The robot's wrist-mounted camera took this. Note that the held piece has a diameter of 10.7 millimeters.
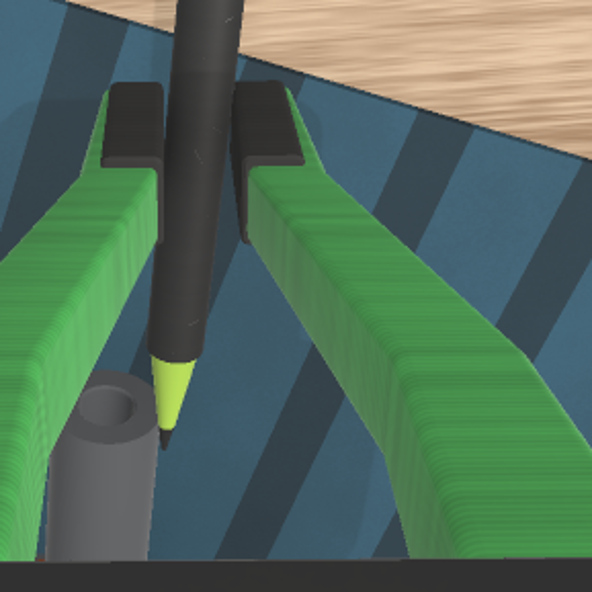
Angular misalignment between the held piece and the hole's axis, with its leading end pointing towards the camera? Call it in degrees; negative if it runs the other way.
0.0
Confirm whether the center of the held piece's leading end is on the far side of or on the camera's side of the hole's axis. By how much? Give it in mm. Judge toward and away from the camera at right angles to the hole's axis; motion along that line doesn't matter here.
15 mm to the camera's side
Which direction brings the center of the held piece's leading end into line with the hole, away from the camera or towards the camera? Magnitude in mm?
15 mm away
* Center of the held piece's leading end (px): [163, 448]
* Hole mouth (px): [107, 405]
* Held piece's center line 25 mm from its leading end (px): [175, 342]
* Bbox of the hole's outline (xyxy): [79, 387, 134, 424]
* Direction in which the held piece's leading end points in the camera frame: [-0.08, 0.92, 0.39]
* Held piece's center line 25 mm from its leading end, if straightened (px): [174, 342]
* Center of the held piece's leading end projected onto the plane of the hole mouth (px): [162, 461]
